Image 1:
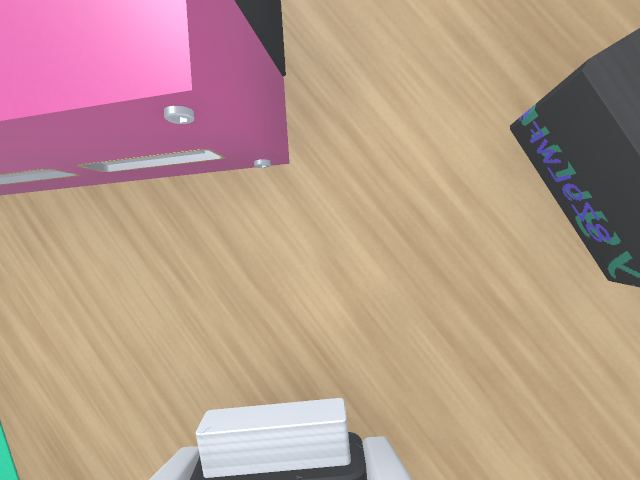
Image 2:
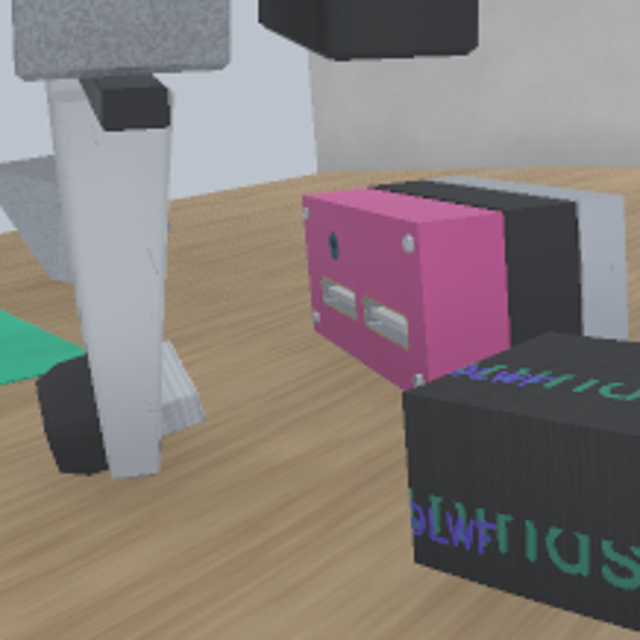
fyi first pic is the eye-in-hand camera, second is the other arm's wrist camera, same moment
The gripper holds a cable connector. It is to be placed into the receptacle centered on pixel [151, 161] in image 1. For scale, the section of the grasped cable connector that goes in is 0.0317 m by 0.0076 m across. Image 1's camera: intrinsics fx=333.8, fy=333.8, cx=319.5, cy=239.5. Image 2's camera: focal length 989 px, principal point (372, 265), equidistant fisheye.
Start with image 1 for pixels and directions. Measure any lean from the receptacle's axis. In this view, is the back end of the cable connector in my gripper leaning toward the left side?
No
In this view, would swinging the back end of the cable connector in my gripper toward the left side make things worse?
No
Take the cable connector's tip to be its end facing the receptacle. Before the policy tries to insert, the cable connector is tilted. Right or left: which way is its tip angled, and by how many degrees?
Left, 5 degrees
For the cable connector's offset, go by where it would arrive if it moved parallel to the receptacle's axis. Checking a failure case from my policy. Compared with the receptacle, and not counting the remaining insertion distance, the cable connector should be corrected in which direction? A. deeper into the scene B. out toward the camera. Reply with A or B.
A
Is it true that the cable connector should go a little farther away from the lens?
Yes
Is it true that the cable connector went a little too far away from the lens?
No
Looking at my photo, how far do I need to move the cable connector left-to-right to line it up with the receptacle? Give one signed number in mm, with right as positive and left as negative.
-21.8 mm
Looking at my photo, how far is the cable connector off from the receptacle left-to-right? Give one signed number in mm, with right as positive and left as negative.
+21.8 mm
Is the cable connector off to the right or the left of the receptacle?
It's off to the right.
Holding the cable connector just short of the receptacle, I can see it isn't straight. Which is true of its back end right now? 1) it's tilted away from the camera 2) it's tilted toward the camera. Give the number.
1
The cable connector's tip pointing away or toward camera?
toward
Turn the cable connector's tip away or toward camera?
away
